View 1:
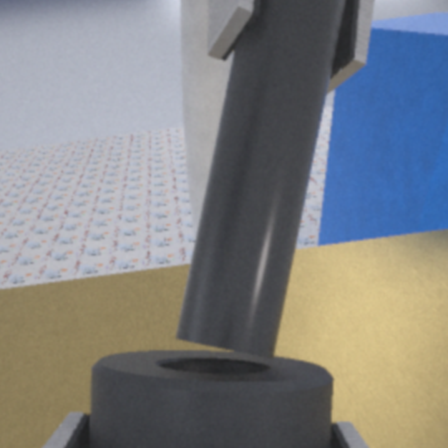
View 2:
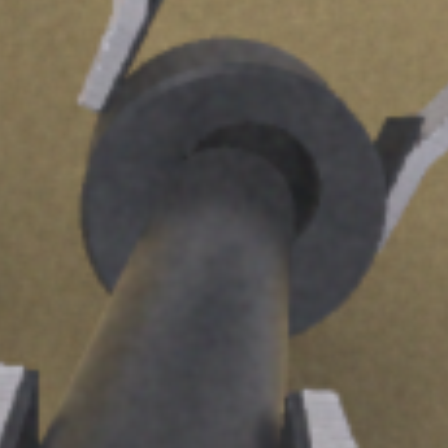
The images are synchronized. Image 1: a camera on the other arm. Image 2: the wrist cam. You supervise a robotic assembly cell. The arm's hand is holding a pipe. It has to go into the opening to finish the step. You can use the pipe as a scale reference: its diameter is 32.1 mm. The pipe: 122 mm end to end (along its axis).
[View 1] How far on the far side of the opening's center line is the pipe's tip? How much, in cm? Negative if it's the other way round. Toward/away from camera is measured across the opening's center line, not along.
0.55
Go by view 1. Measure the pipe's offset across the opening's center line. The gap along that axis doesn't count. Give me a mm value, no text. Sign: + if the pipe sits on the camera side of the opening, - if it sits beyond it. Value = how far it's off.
-5.5
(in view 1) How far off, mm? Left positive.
-3.3 mm
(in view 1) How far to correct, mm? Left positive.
3.3 mm
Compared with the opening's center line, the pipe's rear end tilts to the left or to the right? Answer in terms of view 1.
right
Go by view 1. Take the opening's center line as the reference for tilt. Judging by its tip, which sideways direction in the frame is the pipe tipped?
Left
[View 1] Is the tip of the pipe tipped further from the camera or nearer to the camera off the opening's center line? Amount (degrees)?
nearer, 4.6°
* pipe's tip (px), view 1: (223, 348)
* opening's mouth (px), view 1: (212, 364)
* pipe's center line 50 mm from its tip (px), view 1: (254, 197)
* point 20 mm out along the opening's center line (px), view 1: (215, 299)
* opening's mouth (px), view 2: (247, 192)
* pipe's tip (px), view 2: (226, 211)
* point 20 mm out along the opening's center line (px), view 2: (258, 222)
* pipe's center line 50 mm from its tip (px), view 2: (203, 302)
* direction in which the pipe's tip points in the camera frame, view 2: [0.16, -0.31, 0.94]
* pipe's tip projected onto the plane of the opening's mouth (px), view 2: (224, 204)
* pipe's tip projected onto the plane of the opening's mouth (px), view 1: (223, 362)
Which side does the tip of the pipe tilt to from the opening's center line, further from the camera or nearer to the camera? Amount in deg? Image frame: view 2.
further, 3.5°
